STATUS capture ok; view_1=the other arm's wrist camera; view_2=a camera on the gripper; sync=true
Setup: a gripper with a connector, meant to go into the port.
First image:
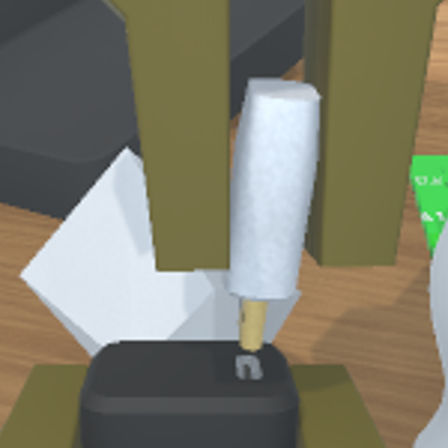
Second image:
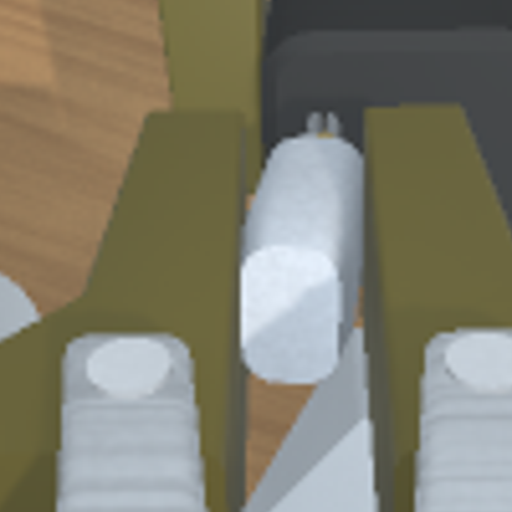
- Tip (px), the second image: (324, 176)
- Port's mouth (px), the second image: (323, 154)
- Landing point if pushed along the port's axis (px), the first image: (248, 367)
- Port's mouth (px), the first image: (248, 367)
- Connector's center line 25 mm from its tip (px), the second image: (293, 301)
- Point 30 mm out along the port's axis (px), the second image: (322, 360)
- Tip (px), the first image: (249, 335)
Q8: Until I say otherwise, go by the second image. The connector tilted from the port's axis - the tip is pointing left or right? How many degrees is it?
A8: Right, 5°
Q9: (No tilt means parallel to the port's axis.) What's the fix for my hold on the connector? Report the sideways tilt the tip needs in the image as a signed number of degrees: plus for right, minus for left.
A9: -5°
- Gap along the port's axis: 4.0 mm
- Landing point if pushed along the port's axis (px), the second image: (324, 154)
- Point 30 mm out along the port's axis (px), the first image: (258, 97)
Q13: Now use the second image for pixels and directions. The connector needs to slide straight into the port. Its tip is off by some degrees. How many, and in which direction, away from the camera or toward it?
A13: 9 degrees, away from the camera.
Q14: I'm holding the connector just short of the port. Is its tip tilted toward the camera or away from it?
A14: Away from the camera.
